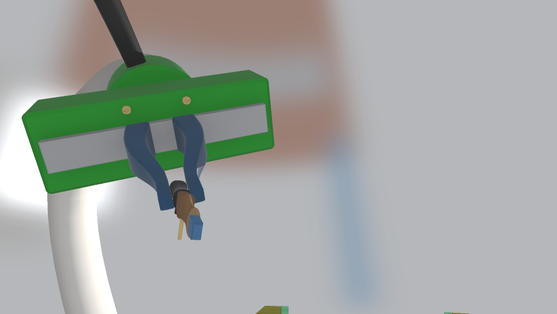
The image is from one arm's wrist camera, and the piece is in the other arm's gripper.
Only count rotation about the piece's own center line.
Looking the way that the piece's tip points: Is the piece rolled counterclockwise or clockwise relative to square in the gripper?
Counterclockwise
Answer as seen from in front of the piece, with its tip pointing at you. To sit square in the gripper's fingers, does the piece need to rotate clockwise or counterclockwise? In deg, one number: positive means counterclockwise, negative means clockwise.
18
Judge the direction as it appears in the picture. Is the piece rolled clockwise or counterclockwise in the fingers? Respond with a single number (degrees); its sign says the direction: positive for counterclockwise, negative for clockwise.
-18
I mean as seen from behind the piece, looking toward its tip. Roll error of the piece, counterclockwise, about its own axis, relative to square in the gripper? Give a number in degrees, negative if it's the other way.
18
